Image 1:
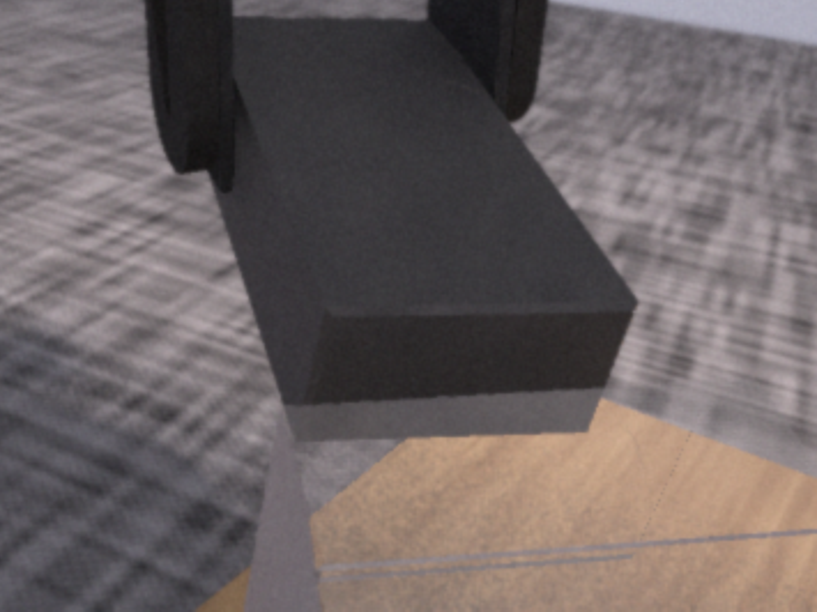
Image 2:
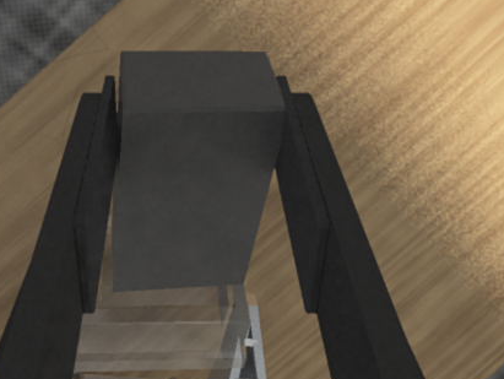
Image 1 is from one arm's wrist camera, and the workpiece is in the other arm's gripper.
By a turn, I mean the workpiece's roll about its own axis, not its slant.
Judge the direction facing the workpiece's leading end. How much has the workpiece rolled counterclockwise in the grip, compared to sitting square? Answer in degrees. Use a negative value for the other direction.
-6.7
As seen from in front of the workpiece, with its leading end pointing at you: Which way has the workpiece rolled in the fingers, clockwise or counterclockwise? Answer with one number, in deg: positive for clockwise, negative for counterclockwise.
6.7
